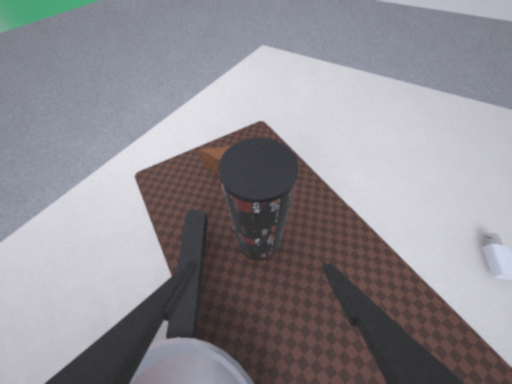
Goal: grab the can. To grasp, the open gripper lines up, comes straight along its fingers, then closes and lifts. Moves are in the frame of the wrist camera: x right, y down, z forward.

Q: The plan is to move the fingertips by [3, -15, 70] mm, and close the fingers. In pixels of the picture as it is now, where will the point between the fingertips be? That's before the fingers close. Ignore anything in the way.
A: [261, 222]

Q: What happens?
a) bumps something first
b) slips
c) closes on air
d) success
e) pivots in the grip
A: d

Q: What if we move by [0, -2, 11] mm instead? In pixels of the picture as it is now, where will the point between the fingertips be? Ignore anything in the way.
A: [259, 255]

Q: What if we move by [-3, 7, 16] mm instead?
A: [255, 267]

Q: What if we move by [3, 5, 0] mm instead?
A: [265, 274]

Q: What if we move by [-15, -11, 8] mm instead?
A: [236, 242]

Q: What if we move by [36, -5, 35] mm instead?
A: [306, 242]

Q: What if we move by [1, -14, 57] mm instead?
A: [259, 225]

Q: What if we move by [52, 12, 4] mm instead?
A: [345, 281]
